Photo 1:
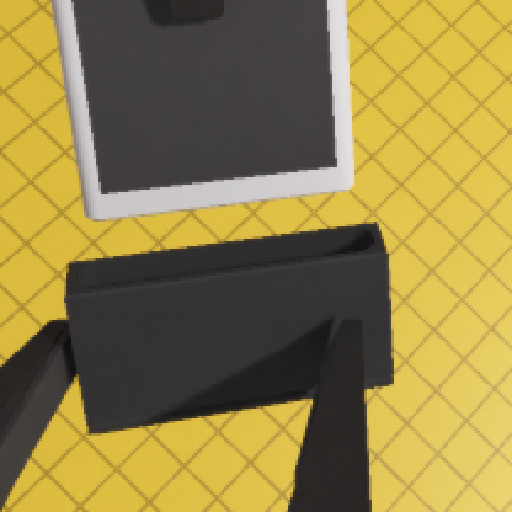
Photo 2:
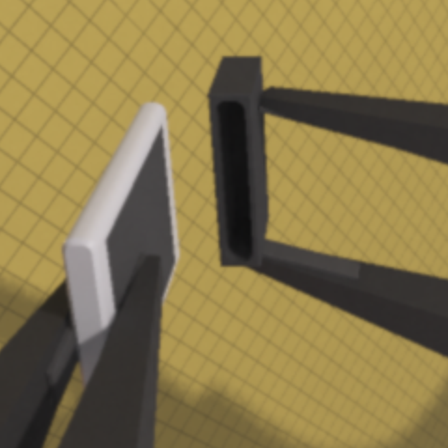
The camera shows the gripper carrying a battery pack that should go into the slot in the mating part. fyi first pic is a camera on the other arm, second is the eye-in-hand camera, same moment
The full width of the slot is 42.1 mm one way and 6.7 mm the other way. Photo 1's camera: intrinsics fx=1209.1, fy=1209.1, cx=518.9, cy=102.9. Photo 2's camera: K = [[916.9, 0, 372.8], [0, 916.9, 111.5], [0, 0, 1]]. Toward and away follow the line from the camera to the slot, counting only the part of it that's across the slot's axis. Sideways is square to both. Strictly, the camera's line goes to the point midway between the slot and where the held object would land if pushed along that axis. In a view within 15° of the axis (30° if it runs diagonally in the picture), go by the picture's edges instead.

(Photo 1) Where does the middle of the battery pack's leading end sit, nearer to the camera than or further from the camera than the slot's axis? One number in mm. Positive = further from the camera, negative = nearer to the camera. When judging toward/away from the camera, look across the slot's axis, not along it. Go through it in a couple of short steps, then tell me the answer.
Photo 1: leading end at [223, 199], slot at [229, 256]
Photo 2: leading end at [160, 184], slot at [234, 184]
Let g be the gap along the axis, d the offset away from photo 1's camera, and s the offset to the right in photo 1
s ≈ 0.0 mm
In photo 1 it looks 9.0 mm out along the axis: 0.86 g + 0.52 d = 9.0
In photo 2 it looks -16.4 mm across the axis (right is positive): -0.96 d - 0.26 s = -16.4
Solving: g = 0.1 mm, d = 17.1 mm
So: 17.1
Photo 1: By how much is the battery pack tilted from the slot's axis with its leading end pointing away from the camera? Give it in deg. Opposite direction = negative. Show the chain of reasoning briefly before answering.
If it were straight, the battery pack would be seen about 61° from end-on
It's seen about 62° from end-on
Its rear end leans 62 - 61 = 1° further from the camera, so its leading end points nearer to the camera
So: -1
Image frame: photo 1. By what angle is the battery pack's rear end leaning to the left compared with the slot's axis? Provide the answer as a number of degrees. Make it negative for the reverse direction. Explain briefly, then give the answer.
Leading end at [223, 199]
20 mm back along its center line: [211, 83]
If it were straight, that would be at [211, 83]
The difference has a component of 0.4 px to the right
At about 6.84 px/mm, that's 0.4 / 6.84 = 0.1 mm
Its rear end leans asin(0.1 / 20) = 0° that way
So: 0
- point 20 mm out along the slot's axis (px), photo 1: [216, 133]
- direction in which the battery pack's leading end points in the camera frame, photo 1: [-0.01, 0.91, 0.41]
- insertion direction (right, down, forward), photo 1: [-0.01, 0.91, 0.42]
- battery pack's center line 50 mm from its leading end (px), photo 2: [102, 318]
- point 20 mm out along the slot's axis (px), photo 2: [222, 230]
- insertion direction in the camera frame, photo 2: [-0.01, -0.41, 0.91]
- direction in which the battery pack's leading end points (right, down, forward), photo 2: [-0.01, -0.41, 0.91]
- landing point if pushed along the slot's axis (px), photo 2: [160, 184]
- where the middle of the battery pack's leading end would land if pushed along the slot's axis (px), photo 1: [223, 201]
